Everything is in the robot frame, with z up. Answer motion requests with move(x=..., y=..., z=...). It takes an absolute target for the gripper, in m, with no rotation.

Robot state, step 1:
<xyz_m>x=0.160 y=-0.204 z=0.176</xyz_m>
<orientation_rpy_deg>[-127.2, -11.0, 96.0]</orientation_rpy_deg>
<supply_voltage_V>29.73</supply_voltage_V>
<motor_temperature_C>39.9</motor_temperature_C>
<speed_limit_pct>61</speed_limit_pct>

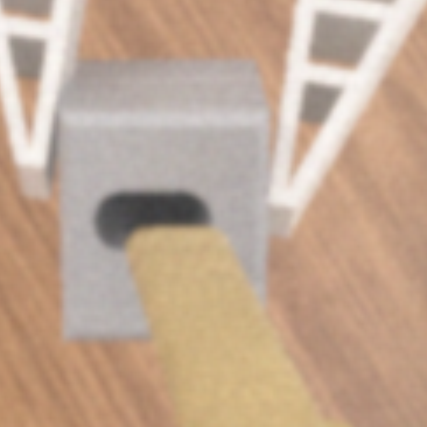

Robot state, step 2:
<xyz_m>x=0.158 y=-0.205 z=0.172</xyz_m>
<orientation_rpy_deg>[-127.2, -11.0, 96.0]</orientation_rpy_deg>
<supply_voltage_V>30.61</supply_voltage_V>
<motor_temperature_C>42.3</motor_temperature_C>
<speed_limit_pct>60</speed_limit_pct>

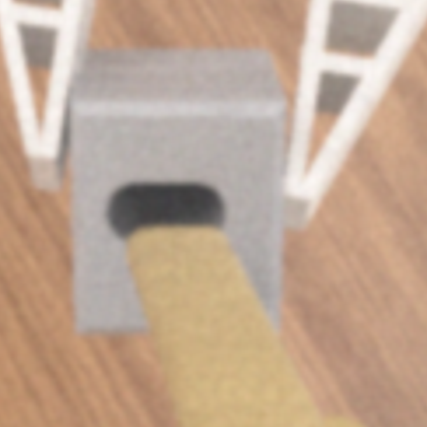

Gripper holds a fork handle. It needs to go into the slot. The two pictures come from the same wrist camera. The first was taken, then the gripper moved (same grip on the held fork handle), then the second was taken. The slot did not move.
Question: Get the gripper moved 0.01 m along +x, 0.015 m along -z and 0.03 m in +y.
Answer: move(x=0.168, y=-0.175, z=0.157)
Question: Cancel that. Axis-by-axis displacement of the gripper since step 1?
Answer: x=-0.002 y=-0.001 z=-0.004
